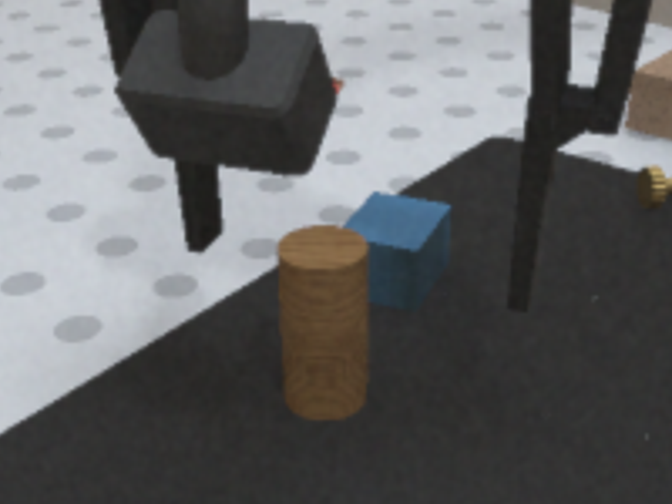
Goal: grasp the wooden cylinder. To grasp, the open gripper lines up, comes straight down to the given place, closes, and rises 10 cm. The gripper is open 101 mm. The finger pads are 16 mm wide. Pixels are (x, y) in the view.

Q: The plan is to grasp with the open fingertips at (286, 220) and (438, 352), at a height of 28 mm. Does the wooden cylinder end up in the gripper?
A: No.
